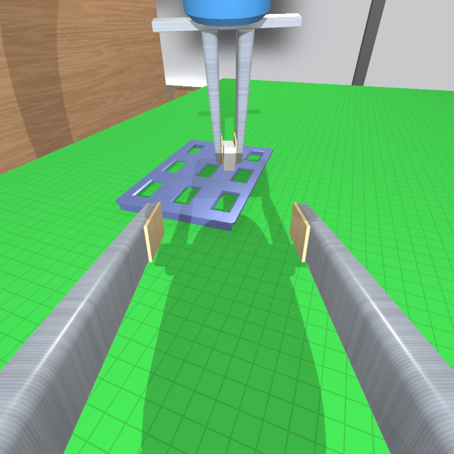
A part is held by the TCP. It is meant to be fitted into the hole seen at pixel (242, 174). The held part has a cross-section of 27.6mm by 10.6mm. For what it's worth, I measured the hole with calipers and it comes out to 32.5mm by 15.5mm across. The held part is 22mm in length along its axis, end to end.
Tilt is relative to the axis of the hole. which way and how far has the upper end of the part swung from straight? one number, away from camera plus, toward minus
+5°
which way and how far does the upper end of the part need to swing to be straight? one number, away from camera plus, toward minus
-5°
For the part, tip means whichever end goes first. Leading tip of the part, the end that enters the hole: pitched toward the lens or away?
Toward the lens
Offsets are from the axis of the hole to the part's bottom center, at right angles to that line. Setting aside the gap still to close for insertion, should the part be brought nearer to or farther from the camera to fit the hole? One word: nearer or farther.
farther
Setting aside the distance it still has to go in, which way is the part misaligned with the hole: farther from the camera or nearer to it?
Nearer
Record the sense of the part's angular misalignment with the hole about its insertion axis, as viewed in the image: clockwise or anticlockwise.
anticlockwise
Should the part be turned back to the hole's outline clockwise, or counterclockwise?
clockwise
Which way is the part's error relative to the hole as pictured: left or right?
Left
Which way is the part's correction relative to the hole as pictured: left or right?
Right
